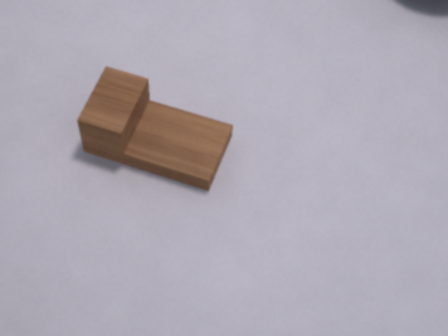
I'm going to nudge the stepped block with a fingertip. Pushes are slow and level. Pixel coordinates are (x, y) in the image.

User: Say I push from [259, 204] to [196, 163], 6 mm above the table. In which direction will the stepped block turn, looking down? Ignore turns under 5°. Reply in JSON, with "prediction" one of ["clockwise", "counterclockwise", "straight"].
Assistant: {"prediction": "straight"}
